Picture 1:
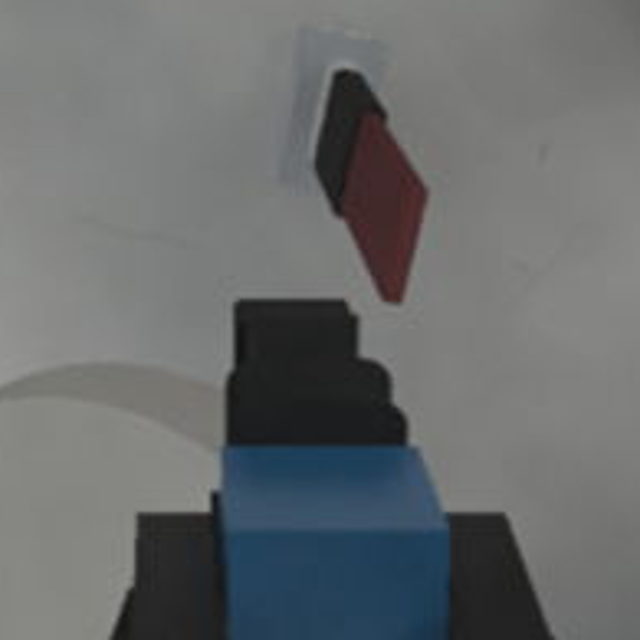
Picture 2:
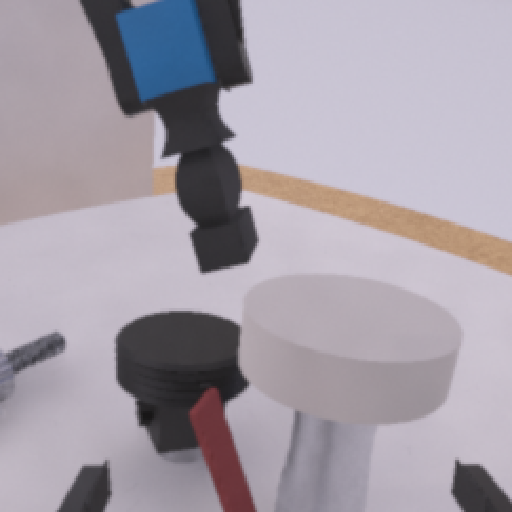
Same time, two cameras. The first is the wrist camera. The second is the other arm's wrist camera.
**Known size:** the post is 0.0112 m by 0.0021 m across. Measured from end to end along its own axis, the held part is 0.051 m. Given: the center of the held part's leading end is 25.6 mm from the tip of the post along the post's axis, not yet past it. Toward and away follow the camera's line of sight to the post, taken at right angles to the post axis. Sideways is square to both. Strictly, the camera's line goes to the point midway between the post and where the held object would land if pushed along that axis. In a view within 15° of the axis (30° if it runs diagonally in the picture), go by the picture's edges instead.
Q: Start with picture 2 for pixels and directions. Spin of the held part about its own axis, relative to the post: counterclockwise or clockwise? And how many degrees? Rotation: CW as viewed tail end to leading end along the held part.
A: 11.5 degrees counterclockwise

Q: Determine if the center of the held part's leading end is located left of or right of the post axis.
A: right

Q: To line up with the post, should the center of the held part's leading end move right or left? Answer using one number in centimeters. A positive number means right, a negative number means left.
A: -1.41

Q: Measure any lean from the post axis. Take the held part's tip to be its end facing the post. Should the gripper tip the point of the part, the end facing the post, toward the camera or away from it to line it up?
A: Toward the camera

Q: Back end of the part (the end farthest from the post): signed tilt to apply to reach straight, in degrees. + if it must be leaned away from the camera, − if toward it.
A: 2.2°

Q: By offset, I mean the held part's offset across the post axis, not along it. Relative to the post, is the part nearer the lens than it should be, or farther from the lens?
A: Farther

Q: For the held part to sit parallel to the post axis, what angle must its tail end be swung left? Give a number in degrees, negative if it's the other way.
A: 0.9

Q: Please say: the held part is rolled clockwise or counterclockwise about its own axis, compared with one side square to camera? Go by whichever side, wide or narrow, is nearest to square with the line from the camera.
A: clockwise
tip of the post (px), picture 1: [405, 247]
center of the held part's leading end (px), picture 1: [289, 408]
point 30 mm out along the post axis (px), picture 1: [454, 336]
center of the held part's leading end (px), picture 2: [231, 257]
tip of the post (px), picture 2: [202, 399]
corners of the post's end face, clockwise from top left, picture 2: [209, 388], [214, 387], [195, 410], [190, 411]
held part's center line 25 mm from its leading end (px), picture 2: [197, 135]
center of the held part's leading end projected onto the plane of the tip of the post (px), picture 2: [265, 372]
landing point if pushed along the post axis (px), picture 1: [267, 324]

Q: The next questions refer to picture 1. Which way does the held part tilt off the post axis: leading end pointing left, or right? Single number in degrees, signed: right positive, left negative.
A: 0.6

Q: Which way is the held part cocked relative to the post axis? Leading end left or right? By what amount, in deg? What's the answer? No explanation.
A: 0.6 degrees right
